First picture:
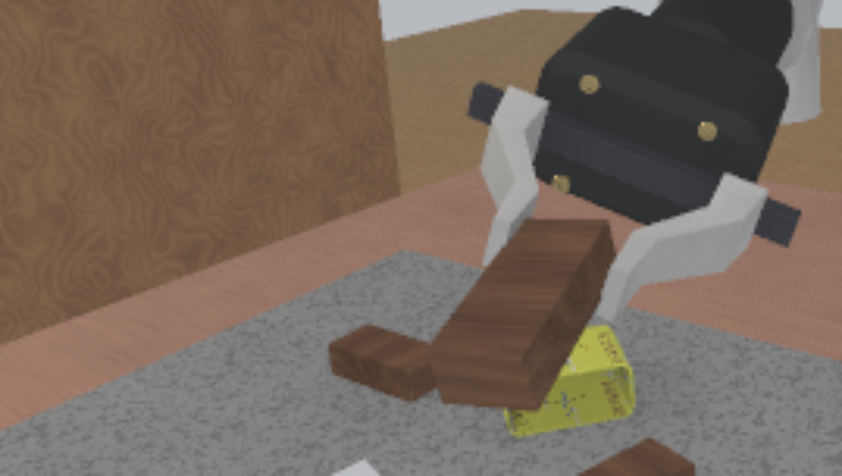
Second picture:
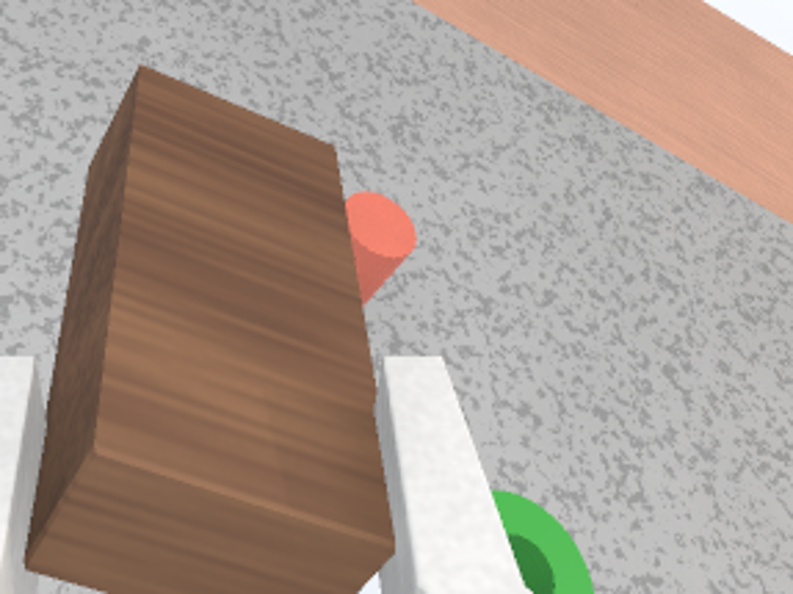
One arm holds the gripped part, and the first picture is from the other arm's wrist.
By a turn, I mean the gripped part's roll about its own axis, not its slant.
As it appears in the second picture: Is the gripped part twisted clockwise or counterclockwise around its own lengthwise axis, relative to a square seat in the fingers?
clockwise

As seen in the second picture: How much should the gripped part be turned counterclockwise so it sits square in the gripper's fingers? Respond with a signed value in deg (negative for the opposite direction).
26

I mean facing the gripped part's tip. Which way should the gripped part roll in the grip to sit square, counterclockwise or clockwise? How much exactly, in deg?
clockwise, 26°

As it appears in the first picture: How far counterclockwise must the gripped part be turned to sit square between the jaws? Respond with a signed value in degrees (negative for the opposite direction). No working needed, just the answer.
-26

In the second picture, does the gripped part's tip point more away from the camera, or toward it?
away
